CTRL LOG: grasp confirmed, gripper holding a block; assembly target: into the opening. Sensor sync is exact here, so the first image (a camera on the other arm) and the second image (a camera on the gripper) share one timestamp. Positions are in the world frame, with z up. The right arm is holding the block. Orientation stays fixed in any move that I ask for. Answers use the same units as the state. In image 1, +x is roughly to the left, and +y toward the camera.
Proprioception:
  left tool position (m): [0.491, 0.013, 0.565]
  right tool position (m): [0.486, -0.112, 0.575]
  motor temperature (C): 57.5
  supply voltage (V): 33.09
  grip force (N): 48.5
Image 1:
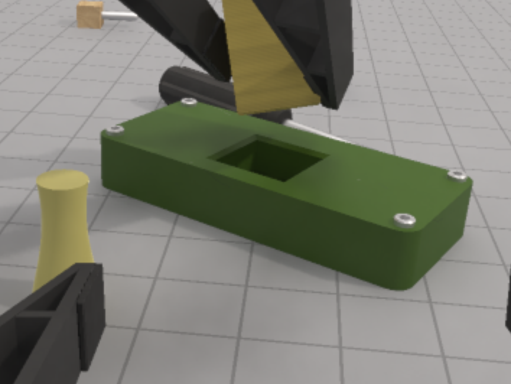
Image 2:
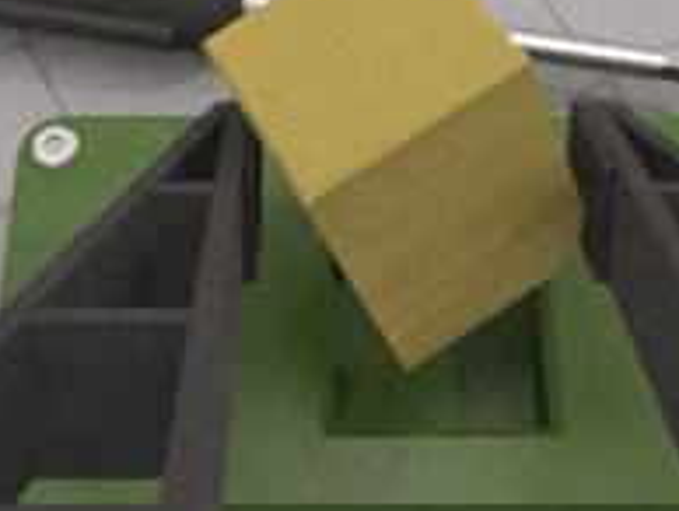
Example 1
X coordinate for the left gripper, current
0.491 m

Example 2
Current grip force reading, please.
48.5 N
